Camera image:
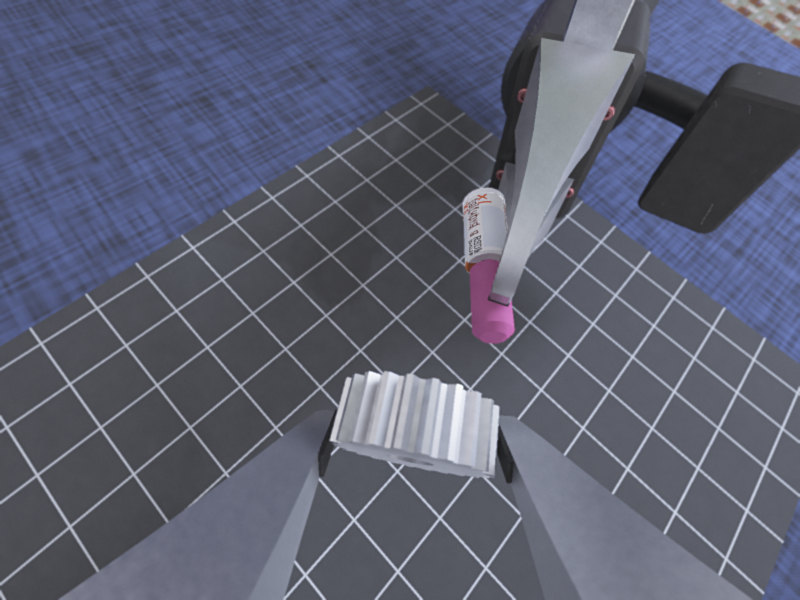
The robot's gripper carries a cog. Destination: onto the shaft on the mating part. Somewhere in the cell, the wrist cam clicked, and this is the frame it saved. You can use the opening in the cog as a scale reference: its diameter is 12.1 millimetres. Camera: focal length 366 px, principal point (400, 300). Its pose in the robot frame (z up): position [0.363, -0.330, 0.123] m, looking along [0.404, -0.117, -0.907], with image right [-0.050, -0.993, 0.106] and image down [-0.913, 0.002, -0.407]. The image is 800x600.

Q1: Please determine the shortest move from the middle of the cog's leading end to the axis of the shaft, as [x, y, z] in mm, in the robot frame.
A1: [-0.7, -17.1, 12.0]

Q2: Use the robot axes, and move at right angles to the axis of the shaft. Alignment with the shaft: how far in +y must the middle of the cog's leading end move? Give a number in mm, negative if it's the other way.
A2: -17.1

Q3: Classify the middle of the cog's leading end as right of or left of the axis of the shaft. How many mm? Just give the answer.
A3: Left, 19.5 mm

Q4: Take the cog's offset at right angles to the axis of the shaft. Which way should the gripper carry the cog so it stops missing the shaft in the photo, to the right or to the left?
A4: It should carry it to the right.

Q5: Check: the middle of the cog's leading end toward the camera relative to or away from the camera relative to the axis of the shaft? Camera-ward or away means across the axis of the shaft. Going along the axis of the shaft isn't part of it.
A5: Away

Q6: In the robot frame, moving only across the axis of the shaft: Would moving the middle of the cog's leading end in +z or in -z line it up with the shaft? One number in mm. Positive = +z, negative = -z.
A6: 12.0

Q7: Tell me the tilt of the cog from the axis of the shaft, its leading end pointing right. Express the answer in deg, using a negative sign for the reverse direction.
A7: 7.4

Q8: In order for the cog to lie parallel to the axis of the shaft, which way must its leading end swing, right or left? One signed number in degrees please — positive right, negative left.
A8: -7.4

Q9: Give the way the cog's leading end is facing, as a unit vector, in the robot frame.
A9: [0.97, -0.25, -0.05]

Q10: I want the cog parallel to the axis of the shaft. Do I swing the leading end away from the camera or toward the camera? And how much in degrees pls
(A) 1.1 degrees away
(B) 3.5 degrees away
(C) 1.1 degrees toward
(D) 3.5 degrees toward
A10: B
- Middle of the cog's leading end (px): (420, 398)
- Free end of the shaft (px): (493, 337)
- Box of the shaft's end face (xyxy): [479, 331, 507, 343]
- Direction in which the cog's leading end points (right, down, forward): [0.19, -0.87, 0.46]
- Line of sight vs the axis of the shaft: 63.0 degrees
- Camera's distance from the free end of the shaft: 10.0 cm
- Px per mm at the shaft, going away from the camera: 1.8
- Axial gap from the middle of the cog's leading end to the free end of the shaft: 14.5 mm
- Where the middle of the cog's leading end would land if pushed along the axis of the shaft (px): (422, 349)
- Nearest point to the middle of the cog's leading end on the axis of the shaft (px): (497, 391)
